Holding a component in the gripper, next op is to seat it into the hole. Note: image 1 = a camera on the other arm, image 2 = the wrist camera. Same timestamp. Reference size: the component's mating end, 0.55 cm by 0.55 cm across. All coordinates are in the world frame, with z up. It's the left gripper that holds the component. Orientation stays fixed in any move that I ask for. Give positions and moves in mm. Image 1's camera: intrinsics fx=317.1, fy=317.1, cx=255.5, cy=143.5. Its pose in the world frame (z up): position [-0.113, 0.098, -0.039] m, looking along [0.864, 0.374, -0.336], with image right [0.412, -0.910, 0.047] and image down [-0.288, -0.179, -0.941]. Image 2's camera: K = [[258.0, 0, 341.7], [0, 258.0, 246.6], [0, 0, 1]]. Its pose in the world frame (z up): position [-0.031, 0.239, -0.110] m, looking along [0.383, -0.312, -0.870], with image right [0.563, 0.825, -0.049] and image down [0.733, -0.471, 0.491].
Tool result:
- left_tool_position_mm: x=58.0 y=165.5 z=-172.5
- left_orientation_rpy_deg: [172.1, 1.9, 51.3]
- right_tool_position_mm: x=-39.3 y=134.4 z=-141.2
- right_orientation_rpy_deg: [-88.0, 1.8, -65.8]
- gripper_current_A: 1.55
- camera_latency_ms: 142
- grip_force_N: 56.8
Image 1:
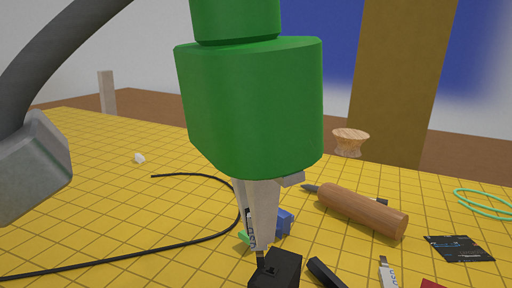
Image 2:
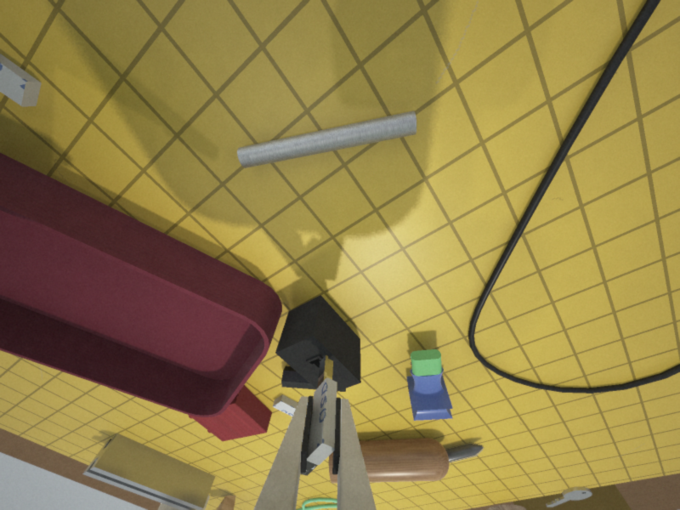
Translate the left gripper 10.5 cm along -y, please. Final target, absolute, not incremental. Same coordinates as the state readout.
x=58.0 y=60.5 z=-172.5
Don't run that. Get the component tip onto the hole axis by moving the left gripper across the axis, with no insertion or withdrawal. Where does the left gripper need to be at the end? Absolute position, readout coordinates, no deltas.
x=58.7 y=158.3 z=-172.5
